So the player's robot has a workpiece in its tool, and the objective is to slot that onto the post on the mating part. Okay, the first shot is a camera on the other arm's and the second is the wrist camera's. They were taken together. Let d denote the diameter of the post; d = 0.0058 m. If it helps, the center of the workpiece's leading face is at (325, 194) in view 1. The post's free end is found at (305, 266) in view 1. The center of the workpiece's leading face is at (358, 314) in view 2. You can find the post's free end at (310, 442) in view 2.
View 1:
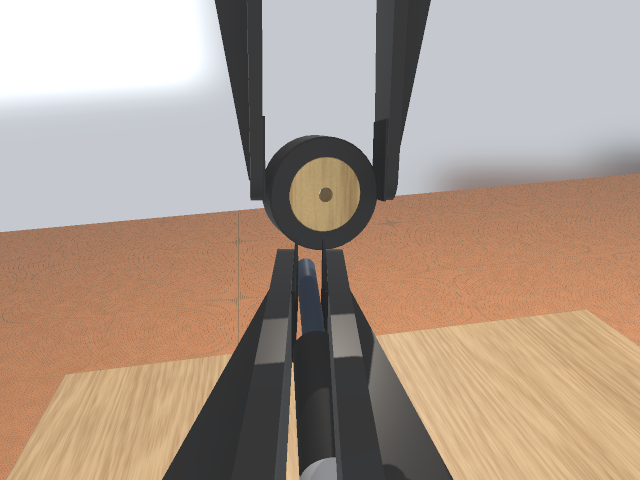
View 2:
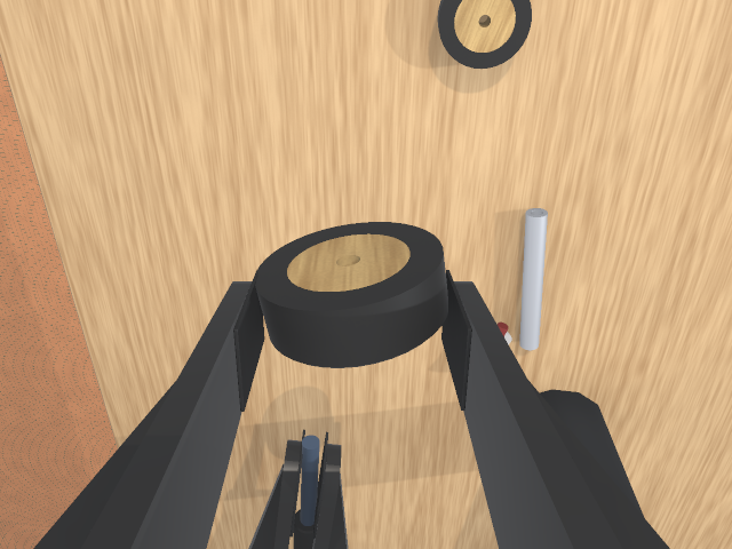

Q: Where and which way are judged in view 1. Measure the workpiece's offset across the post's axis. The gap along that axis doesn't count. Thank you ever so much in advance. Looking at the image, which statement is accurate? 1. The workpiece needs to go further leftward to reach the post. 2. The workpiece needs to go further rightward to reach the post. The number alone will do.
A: 1

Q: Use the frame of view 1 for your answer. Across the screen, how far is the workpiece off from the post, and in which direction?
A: 12 mm to the right

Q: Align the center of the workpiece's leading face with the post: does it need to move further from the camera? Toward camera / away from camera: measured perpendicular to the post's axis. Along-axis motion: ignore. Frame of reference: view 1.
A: yes

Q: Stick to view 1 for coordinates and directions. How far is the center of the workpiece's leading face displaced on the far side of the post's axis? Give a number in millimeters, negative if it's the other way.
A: -2

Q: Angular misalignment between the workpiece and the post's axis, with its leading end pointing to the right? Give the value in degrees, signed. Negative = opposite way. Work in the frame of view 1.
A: 14.8

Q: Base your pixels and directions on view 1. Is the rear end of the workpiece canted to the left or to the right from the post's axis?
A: left

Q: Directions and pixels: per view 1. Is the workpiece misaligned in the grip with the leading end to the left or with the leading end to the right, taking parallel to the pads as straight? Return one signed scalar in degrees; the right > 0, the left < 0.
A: 9.5

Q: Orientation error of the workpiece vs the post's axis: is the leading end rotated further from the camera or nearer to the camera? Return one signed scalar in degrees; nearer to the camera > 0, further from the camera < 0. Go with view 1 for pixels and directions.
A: 6.0

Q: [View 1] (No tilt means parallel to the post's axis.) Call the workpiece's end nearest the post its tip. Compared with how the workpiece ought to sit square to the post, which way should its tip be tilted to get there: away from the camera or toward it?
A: Away from the camera

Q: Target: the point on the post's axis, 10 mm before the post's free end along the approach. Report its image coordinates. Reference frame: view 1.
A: (303, 253)

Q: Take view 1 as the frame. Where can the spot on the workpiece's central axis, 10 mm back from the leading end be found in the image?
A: (318, 191)

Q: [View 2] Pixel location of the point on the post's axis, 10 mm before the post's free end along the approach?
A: (311, 422)

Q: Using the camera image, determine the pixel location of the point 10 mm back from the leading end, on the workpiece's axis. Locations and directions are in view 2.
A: (352, 281)

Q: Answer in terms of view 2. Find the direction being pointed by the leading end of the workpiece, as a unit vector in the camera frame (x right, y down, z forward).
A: [0.15, 0.87, 0.46]

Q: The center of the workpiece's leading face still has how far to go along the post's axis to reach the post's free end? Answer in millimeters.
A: 60 mm

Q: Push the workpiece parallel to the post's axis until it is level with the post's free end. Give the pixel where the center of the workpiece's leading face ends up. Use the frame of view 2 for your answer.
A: (345, 455)

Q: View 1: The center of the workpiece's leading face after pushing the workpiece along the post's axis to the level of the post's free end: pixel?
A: (342, 252)

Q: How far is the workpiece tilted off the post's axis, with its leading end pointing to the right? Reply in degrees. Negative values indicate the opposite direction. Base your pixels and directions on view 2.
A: 13.2

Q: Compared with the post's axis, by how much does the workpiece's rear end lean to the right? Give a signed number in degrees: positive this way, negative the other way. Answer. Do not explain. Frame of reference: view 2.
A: -13.2
